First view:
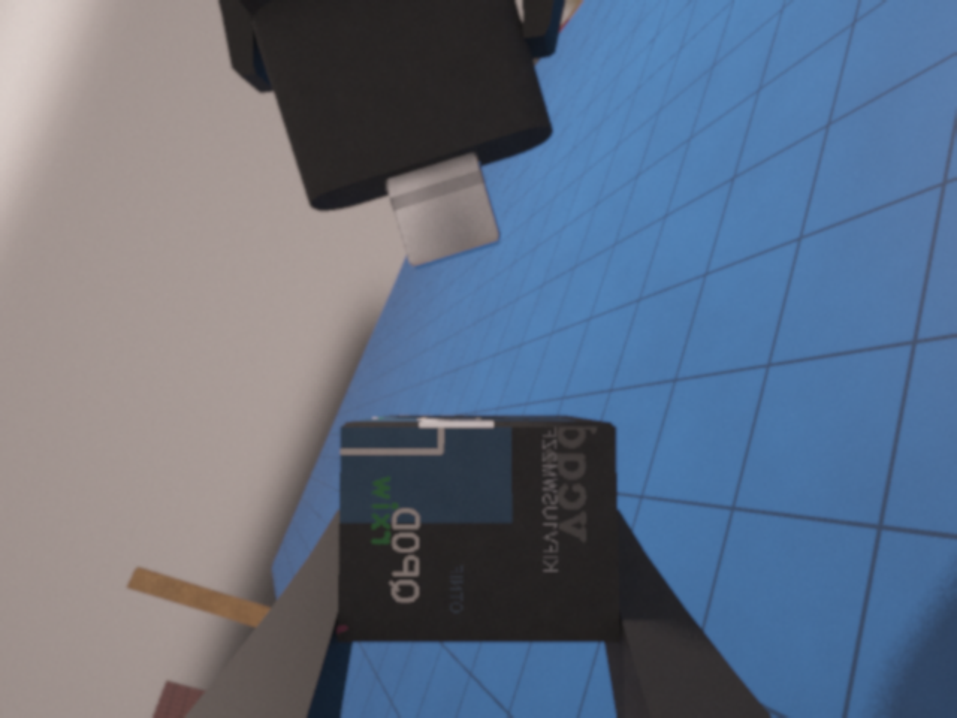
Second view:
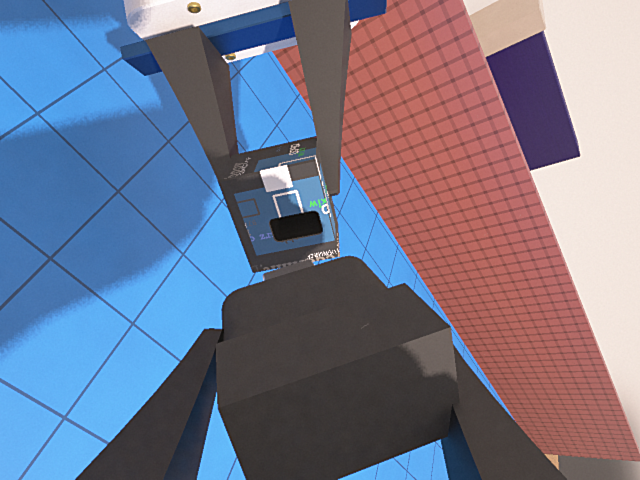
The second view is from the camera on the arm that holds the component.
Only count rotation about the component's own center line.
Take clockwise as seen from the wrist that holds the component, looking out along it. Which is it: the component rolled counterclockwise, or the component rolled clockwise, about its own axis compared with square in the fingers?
counterclockwise

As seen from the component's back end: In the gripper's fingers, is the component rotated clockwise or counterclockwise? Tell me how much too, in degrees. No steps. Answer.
13° counterclockwise

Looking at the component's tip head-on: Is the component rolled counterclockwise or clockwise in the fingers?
clockwise
